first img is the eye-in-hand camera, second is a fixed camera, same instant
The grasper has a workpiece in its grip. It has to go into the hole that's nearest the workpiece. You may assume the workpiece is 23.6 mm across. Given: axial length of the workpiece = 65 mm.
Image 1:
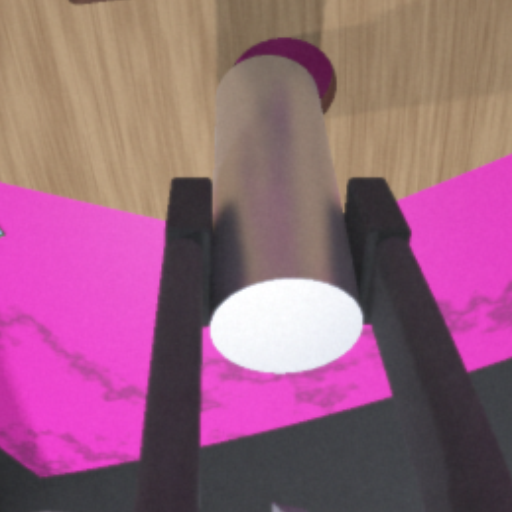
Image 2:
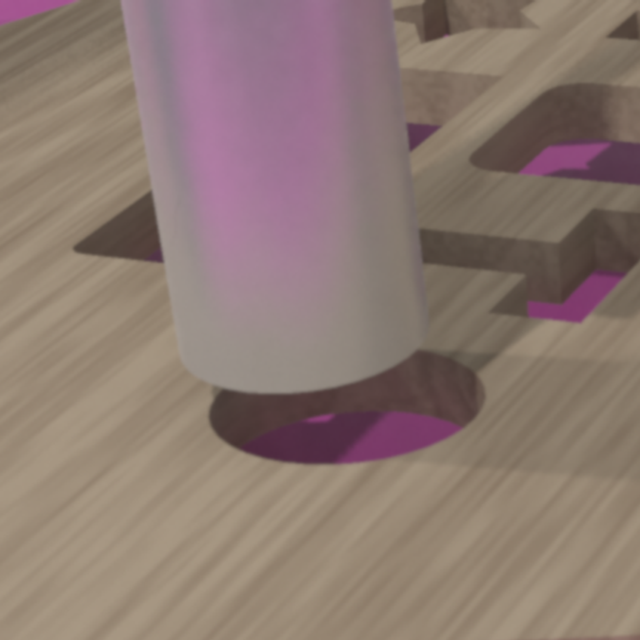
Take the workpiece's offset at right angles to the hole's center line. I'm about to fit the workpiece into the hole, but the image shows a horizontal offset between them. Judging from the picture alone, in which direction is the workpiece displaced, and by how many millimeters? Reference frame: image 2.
Left, 3.4 mm.

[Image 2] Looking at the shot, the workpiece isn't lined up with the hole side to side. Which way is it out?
Left

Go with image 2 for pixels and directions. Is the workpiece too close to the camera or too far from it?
Too far

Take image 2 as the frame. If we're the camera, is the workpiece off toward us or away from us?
away from us

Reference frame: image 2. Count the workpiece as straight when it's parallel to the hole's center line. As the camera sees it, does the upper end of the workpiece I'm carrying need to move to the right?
Yes
